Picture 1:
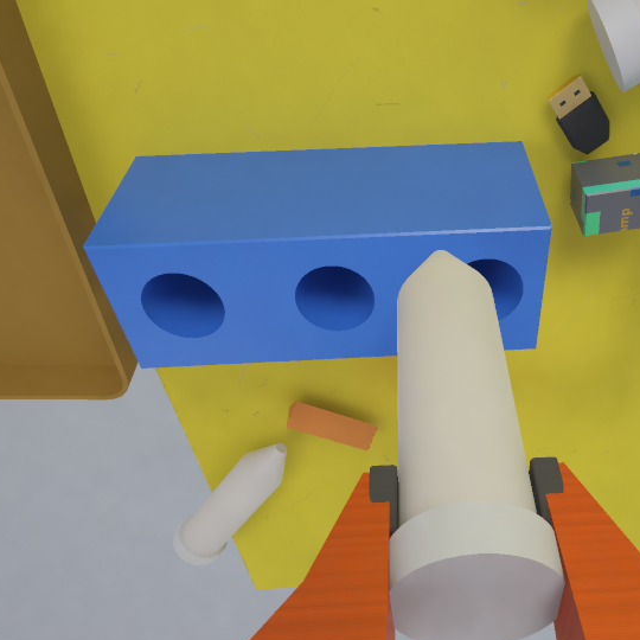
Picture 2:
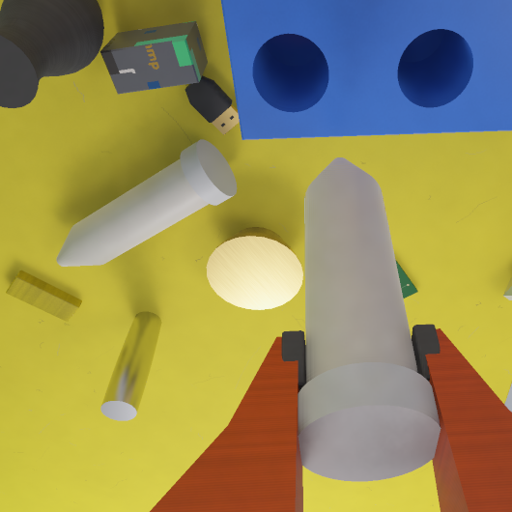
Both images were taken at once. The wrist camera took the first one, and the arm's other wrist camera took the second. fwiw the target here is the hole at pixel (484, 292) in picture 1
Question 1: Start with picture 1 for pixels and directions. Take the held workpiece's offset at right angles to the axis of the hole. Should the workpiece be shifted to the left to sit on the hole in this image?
No
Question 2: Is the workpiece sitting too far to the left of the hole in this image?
Yes
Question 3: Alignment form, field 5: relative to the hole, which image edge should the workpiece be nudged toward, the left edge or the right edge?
Right edge
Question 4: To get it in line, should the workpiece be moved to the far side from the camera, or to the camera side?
To the far side from the camera, 29.3 mm.
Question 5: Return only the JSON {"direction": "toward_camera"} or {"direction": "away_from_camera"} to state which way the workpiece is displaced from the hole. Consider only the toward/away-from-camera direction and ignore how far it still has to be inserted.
{"direction": "toward_camera"}
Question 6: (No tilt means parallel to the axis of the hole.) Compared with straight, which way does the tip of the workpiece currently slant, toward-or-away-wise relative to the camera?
Away from the camera
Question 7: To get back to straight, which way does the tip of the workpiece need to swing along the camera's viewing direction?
Toward the camera
